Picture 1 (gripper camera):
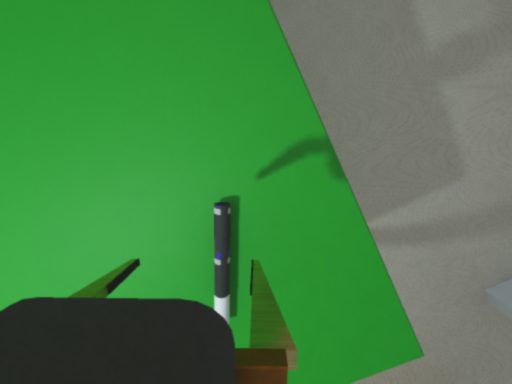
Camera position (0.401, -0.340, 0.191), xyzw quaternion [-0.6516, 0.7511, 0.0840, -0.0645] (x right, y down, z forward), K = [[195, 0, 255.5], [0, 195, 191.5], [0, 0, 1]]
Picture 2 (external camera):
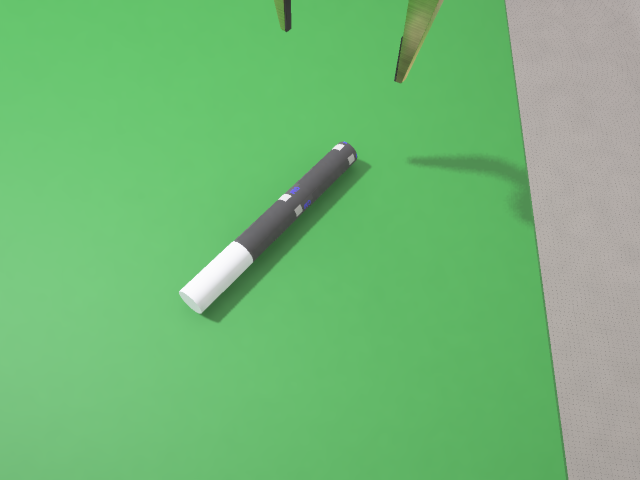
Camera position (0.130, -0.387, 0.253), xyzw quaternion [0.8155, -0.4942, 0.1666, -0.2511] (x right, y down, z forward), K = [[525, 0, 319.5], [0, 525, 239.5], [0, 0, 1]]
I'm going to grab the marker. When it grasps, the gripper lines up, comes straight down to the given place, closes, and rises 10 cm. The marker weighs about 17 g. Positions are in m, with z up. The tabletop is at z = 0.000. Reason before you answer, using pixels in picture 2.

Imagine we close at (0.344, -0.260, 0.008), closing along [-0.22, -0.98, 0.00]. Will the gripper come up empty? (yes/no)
Open fingertips: (251, 120) and (326, 168)
Their height above the table: 0.008 m
Way in: a finger hits the marker at (327, 162).
Answer: yes
